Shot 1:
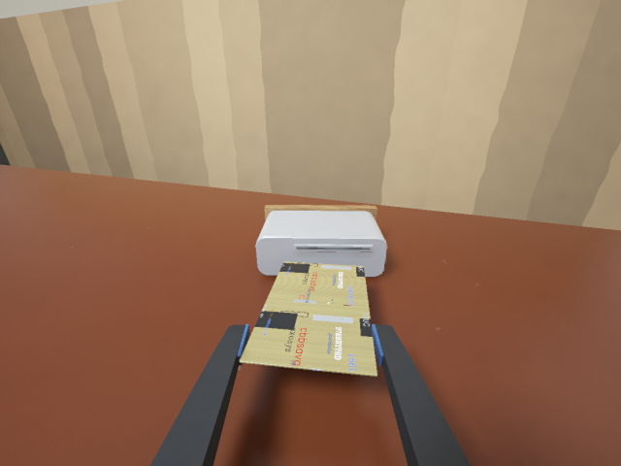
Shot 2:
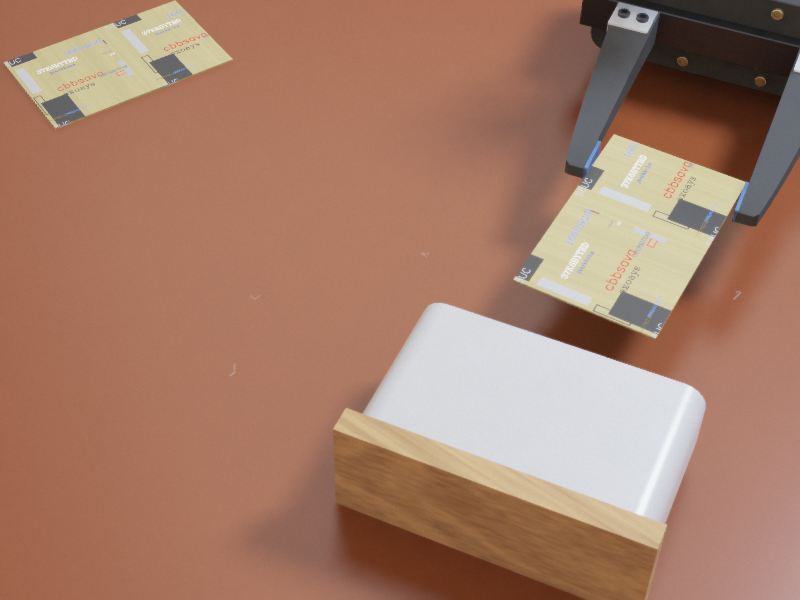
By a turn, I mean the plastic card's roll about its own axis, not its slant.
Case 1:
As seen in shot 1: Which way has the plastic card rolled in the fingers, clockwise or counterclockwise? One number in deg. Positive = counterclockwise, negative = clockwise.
0
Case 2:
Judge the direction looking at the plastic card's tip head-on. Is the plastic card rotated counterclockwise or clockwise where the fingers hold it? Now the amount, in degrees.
0 deg
